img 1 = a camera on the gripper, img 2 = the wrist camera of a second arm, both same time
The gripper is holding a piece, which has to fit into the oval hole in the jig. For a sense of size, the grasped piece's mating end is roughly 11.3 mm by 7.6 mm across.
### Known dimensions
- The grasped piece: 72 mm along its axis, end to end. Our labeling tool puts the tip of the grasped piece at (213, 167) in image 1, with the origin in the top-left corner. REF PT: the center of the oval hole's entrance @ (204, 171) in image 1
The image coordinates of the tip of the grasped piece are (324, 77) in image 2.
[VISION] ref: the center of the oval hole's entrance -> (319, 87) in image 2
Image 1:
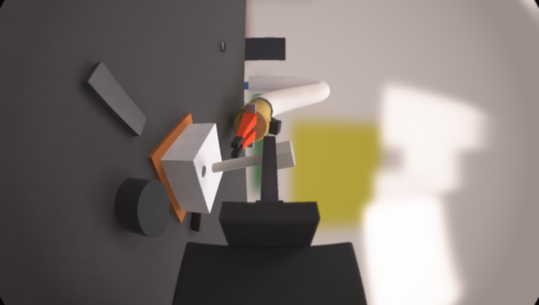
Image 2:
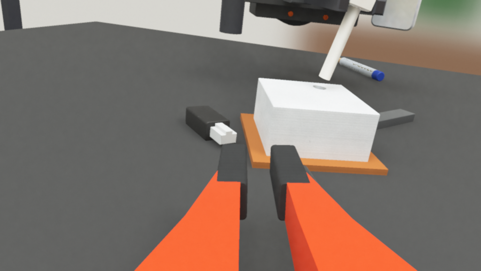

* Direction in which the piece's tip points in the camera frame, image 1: [-0.97, 0.19, 0.14]
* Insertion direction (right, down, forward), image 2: [-0.10, 0.92, 0.38]
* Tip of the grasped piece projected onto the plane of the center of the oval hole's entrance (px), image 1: (205, 167)

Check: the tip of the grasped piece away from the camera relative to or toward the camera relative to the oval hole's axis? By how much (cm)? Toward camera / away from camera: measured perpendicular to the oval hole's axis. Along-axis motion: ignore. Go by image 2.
Toward, 0.47 cm

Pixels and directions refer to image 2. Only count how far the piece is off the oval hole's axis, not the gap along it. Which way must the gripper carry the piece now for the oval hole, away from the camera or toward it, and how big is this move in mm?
Away from the camera, 4.7 mm.

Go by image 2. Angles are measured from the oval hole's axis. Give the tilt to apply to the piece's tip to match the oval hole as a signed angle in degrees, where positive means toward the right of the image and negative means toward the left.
+13°

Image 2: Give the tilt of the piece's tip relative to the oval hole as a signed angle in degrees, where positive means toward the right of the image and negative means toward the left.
-13°

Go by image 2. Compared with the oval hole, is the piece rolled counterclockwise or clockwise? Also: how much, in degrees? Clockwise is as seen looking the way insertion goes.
Unclear from this view: probably between 5° clockwise and 24° counterclockwise. I'd look again from closer, or from another side.

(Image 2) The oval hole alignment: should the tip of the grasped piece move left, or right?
Left

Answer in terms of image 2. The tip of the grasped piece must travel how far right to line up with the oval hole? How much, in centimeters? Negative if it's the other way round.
-0.20
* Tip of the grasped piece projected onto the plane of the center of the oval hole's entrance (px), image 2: (322, 89)
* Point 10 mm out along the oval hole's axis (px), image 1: (214, 171)
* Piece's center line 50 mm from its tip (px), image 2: (355, 6)

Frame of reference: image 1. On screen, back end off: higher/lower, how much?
Higher, 10°
